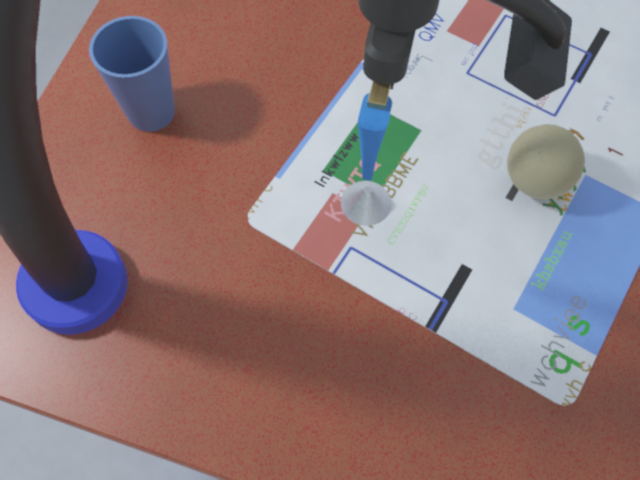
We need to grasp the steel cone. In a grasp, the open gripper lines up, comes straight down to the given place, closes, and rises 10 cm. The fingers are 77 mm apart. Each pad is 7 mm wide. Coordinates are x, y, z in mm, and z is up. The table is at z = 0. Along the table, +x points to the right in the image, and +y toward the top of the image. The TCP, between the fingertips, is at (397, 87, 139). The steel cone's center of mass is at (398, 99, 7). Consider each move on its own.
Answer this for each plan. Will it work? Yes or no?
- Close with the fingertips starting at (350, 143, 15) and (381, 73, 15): No
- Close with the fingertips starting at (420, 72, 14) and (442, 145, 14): No
